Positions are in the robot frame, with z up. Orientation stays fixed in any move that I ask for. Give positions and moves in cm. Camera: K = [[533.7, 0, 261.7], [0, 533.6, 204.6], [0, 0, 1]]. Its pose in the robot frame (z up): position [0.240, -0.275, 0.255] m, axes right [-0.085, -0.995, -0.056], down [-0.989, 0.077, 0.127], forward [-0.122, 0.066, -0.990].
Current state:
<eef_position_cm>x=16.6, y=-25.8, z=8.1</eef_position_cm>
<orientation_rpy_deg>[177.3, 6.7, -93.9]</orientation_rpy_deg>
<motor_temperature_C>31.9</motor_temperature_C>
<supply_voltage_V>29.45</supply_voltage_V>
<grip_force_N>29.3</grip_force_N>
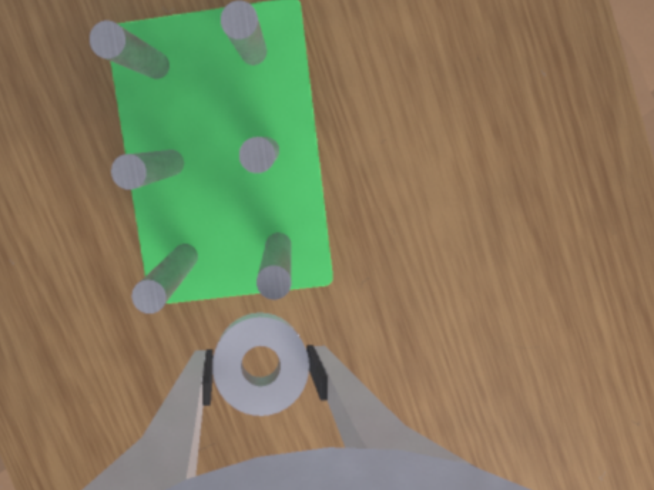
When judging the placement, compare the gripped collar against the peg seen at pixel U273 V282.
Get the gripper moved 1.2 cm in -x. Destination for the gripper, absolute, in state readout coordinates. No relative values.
x=15.4, y=-25.8, z=8.1

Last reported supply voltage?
29.45 V
